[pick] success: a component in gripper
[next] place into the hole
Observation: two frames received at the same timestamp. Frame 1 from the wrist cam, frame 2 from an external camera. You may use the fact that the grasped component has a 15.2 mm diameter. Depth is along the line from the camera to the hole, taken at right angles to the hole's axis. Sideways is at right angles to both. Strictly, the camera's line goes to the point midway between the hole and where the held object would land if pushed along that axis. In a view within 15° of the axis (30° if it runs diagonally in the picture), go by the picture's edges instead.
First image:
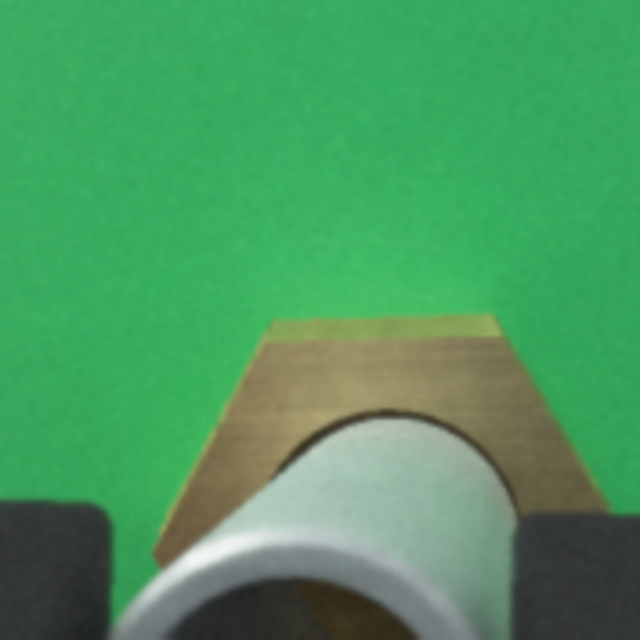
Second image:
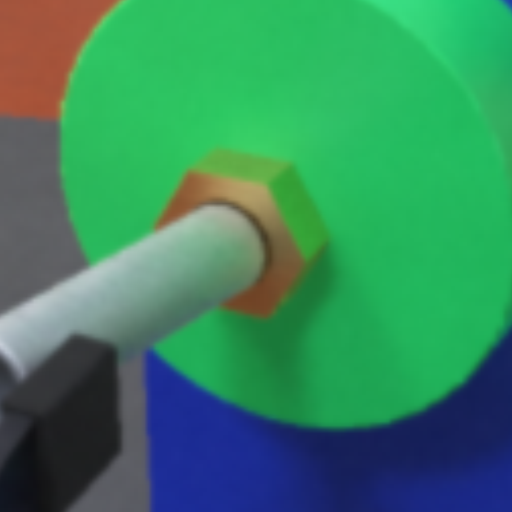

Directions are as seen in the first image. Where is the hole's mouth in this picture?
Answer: [388, 547]
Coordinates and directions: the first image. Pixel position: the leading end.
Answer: [393, 550]
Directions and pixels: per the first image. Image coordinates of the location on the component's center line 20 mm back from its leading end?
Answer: [372, 593]
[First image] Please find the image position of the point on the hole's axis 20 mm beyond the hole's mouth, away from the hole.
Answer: [390, 630]
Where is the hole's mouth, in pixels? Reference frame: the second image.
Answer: [228, 244]
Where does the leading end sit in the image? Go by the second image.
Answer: [223, 248]
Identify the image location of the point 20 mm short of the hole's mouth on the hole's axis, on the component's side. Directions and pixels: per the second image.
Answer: [169, 296]
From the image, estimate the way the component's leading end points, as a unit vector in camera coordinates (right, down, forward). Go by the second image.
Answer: [0.52, -0.29, 0.81]
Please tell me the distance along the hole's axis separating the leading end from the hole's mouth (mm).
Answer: 2.1 mm
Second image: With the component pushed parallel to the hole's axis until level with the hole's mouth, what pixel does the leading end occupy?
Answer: [229, 243]
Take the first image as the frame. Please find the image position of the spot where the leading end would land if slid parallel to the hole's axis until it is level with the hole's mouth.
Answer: [392, 542]
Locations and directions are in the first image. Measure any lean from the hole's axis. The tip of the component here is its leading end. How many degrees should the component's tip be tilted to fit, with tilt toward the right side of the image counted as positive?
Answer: -3°
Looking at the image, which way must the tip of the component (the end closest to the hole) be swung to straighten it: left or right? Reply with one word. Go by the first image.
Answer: left
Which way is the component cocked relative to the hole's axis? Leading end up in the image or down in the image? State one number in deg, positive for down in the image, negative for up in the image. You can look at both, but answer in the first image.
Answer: 6
